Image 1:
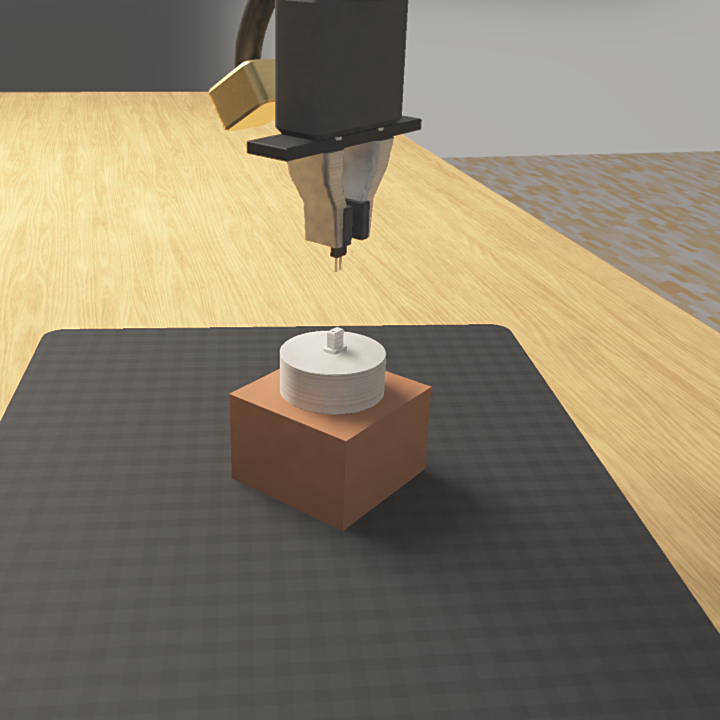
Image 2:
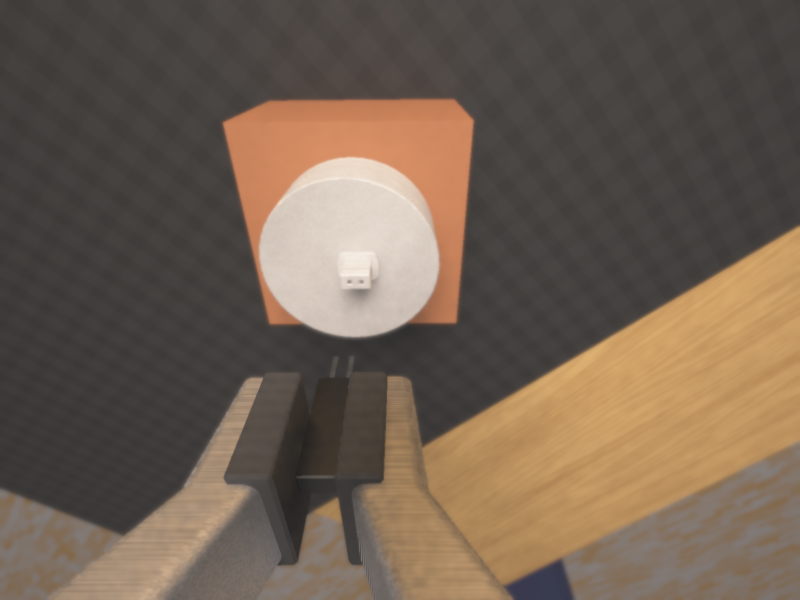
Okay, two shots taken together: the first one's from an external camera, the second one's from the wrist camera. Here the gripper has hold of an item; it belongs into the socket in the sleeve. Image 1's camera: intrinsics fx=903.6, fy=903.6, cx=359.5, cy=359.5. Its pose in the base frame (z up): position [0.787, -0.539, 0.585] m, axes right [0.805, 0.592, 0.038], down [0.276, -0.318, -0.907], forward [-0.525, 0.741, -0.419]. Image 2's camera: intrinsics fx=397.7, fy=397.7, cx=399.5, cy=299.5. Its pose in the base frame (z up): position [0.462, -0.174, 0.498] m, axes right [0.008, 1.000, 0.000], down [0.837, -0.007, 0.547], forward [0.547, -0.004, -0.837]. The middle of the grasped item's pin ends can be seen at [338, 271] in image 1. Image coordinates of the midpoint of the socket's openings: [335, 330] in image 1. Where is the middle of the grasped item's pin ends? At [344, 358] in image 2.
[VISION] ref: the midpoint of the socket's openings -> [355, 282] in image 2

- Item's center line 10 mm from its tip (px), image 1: [338, 252]
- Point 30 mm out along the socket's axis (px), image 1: [337, 276]
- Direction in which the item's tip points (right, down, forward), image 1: [-0.04, 0.91, 0.42]
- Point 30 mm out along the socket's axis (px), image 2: [342, 349]
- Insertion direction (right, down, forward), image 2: [0.00, -0.55, 0.84]
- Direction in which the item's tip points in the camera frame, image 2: [0.00, -0.55, 0.84]
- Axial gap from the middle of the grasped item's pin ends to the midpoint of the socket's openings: 32.9 mm
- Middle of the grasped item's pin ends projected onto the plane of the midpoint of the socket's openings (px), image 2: [357, 282]
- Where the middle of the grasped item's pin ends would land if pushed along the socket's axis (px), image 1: [336, 330]
